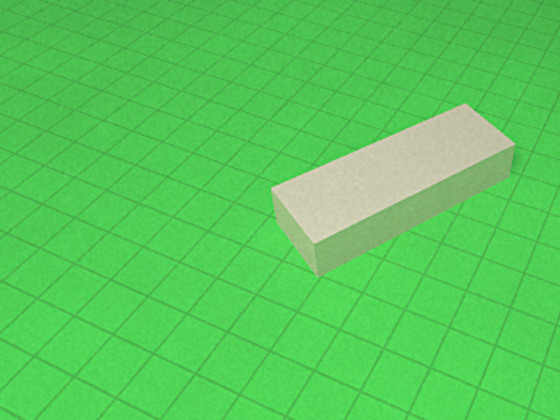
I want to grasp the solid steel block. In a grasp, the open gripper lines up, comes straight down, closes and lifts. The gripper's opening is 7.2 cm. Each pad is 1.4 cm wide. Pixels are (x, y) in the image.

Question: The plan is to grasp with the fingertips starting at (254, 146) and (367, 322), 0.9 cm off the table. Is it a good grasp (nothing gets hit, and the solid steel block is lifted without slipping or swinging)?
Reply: Yes
